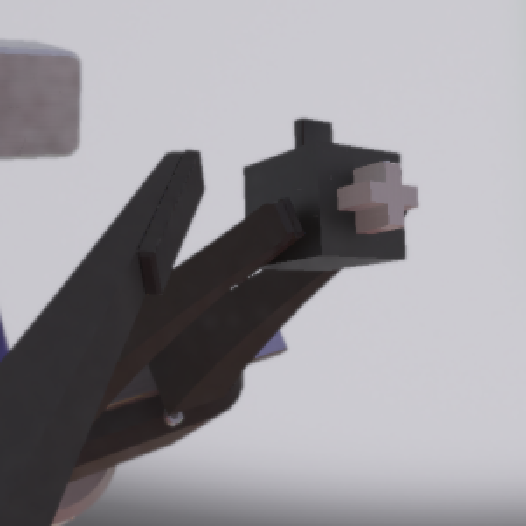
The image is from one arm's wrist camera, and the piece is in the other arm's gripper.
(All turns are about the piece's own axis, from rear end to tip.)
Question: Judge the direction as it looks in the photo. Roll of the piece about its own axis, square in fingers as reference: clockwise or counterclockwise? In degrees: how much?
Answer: clockwise, 12.9°
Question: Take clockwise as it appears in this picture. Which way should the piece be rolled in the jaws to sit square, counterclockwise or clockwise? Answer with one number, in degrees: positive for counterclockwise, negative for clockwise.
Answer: 12.9
